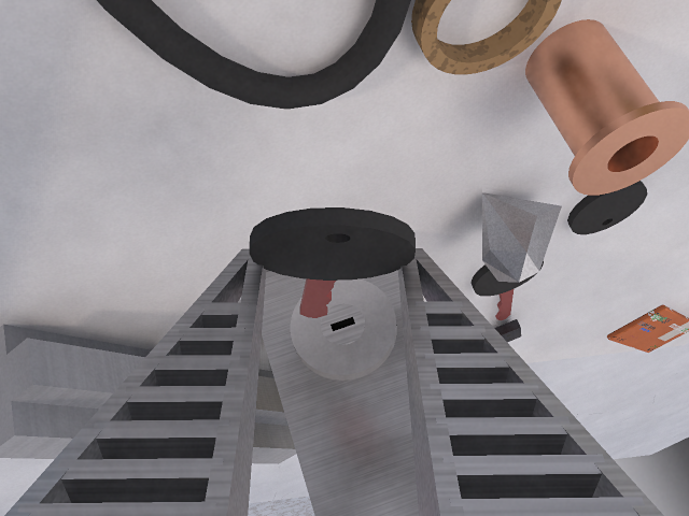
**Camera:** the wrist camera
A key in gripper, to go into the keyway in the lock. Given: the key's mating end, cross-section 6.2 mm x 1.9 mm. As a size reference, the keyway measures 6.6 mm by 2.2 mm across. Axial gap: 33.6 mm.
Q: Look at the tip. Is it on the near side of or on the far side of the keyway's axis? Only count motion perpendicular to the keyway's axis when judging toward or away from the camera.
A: near side

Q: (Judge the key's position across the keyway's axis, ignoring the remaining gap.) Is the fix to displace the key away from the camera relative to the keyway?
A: Yes

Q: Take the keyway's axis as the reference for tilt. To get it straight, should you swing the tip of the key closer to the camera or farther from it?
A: closer

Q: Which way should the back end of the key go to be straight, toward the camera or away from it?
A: Away from the camera, by 12°.

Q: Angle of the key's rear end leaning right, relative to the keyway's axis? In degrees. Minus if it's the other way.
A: +9

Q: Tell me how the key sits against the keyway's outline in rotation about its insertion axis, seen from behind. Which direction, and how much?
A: Clockwise, 18 degrees

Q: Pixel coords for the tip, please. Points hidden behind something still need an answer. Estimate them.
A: (312, 313)

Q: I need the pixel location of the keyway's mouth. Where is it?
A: (342, 324)

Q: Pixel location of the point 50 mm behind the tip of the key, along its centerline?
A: (336, 234)

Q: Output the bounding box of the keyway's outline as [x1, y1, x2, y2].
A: [330, 316, 355, 331]

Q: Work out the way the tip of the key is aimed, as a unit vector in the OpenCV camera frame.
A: [-0.12, 0.33, 0.94]

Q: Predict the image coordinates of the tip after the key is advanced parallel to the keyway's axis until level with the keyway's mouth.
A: (329, 365)

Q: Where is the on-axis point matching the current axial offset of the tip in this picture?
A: (328, 267)

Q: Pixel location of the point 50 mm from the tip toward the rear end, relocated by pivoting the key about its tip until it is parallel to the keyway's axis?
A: (272, 190)
